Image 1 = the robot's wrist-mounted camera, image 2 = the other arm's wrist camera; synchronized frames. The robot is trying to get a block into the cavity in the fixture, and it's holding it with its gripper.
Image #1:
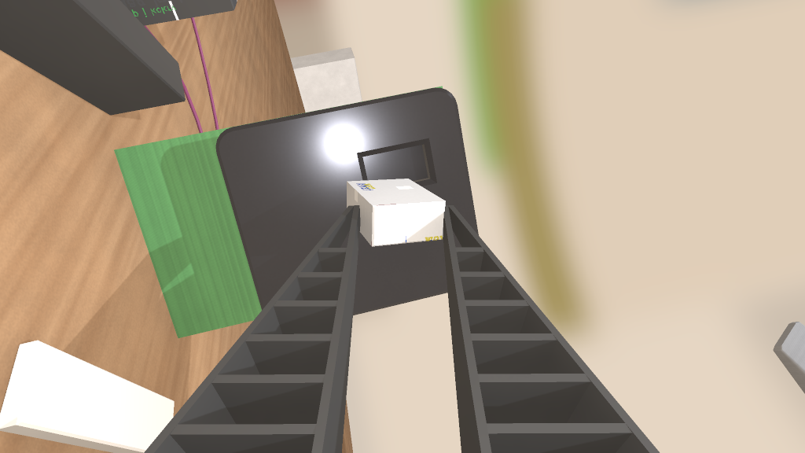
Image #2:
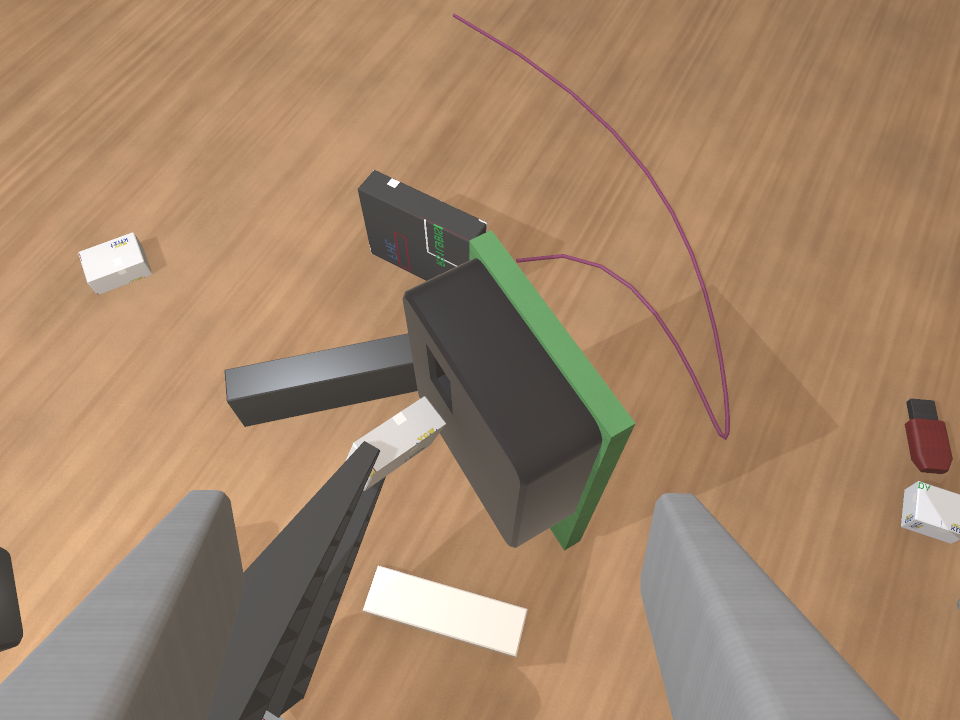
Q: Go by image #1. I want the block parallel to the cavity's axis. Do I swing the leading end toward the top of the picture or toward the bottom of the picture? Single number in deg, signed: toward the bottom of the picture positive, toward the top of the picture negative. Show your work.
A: Leading end at (377, 196)
30 mm back along its center line: (408, 222)
If it were straight, that would be at (385, 208)
The difference has a component of 14.9 px toward the bottom of the picture
At about 3.38 px/mm, that's 14.9 / 3.38 = 4.4 mm
Its tail end leans asin(4.4 / 30) = 8° that way, so its leading end points toward the top of the picture
Final answer: 8
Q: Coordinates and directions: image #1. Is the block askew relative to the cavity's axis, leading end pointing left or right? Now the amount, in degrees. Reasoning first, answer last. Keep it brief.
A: Leading end at (377, 196)
30 mm back along its center line: (408, 222)
If it were straight, that would be at (385, 208)
The difference has a component of 23.2 px right
At about 3.4 px/mm, that's 23.2 / 3.4 = 6.8 mm
Its tail end leans asin(6.8 / 30) = 13° that way, so its leading end points left
Final answer: 13° left
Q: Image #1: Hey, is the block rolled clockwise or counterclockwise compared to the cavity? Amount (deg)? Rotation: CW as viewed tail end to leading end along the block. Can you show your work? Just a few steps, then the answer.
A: Across its leading end, its midline runs from (377, 211) to (377, 180)
Matched to the cavity, that would run from (380, 211) to (374, 181)
So it's rolled about 12° clockwise
Final answer: 12° clockwise
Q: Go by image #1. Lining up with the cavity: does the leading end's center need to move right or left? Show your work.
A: Leading end at (377, 196), cavity at (397, 168)
Gap along the axis ≈ 9.3 mm
Pushed straight in, it lands at (375, 193)
Its miss has a component of 22.2 px left
Scale that way ≈ 2.64 px/mm
Offset = 22.2 / 2.64 = 8.4 mm
Final answer: Right
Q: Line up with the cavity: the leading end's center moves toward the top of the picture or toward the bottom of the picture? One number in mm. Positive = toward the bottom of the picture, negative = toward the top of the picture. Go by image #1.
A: -9.4
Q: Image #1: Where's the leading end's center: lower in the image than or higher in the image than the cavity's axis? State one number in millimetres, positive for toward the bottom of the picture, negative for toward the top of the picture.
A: 9.4
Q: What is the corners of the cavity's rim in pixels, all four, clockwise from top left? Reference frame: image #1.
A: (362, 157), (425, 144), (431, 179), (370, 192)
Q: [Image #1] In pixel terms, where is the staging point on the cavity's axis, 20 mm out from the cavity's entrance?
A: (405, 171)
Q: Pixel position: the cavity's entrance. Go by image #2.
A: (439, 380)
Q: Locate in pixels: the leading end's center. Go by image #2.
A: (428, 420)
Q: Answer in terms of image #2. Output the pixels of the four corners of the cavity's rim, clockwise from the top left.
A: (428, 349), (447, 379), (450, 408), (432, 380)
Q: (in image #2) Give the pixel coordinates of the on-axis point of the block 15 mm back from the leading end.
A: (395, 442)
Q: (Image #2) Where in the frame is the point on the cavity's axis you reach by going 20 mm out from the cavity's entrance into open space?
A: (389, 406)
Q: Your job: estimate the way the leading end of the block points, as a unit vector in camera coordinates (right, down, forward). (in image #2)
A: [0.73, -0.48, 0.48]
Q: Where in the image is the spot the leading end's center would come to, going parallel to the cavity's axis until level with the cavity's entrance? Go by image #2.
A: (451, 408)
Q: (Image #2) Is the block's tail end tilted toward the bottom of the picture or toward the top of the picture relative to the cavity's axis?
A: Down
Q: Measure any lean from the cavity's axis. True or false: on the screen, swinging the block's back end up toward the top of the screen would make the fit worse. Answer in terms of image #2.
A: False
